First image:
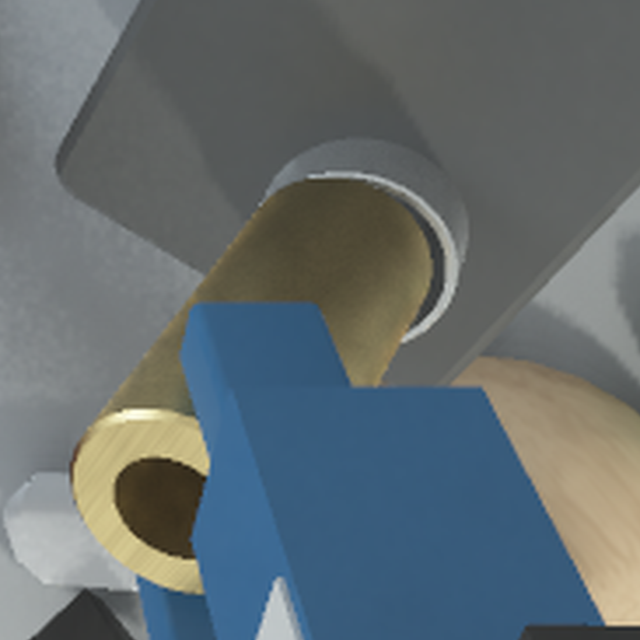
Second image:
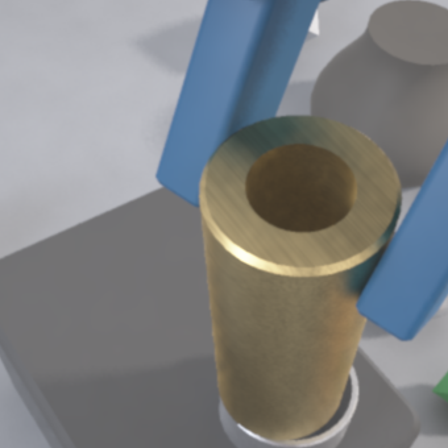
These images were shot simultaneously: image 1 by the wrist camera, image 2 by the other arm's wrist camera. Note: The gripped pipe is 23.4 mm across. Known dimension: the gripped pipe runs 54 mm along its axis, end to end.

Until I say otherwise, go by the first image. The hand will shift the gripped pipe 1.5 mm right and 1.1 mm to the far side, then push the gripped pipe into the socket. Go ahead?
Not yet. Swing the gripped pipe's back end 6° right, pivoting on its leading end. Then make that move, and guide it straight in.
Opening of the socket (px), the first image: (346, 266)
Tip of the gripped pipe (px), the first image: (335, 260)
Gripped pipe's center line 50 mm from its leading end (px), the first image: (186, 485)
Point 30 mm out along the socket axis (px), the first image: (294, 399)
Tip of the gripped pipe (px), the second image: (280, 380)
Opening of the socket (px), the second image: (289, 382)
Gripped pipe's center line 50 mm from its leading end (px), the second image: (298, 209)
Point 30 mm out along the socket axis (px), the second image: (312, 285)
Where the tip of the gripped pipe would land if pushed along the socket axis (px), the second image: (280, 384)
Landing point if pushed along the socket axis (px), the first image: (337, 255)

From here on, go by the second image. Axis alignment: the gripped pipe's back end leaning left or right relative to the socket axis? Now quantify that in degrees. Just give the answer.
Left, 2°

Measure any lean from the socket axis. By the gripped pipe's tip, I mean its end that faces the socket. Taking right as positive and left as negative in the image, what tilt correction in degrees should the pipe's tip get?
-2°
